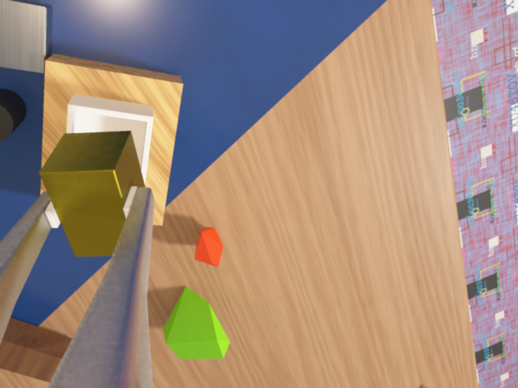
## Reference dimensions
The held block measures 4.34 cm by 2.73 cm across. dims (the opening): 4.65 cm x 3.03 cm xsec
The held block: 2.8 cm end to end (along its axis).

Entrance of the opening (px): (106, 166)
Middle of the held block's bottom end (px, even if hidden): (111, 174)
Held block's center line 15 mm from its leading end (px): (101, 196)
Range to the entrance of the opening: 21.6 cm
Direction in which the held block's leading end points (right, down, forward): [0.00, -0.62, 0.78]
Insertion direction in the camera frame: [-0.22, -0.41, 0.89]
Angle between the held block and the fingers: 0.0 degrees
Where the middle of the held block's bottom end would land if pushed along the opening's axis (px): (112, 168)

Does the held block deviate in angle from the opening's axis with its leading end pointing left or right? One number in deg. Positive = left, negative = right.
-7.8

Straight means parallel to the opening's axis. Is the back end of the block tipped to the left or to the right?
left

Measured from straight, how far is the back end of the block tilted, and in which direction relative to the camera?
17.1°, away from the camera

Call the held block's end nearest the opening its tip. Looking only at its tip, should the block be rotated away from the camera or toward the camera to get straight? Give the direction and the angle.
Away from the camera, 17.1°

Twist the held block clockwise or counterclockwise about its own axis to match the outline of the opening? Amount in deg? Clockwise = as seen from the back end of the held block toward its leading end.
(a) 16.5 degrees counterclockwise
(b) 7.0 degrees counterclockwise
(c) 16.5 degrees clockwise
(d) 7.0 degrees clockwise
c

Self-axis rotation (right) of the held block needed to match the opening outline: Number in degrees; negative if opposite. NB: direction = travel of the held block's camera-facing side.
+16.5

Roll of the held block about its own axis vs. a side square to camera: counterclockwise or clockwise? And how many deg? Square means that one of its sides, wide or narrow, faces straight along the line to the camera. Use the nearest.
Counterclockwise, 31.5 degrees
